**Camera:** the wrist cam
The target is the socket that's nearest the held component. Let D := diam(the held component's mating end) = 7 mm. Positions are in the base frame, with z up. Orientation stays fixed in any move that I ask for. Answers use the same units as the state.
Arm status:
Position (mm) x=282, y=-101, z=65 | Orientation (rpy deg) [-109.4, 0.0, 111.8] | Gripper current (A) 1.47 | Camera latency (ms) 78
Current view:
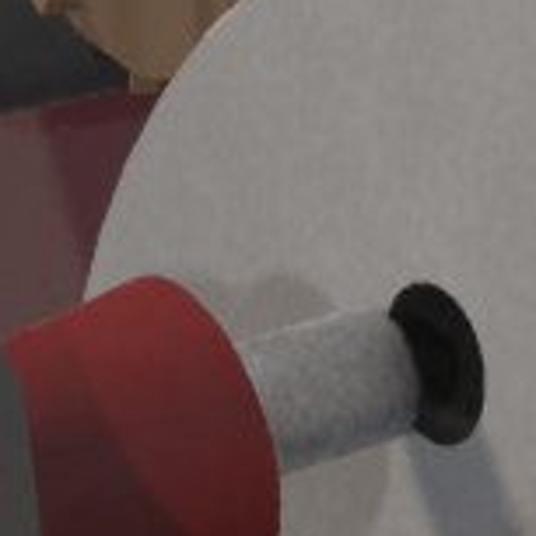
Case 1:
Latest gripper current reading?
1.47 A
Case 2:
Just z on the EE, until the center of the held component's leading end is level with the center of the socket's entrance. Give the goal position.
x=282, y=-101, z=63
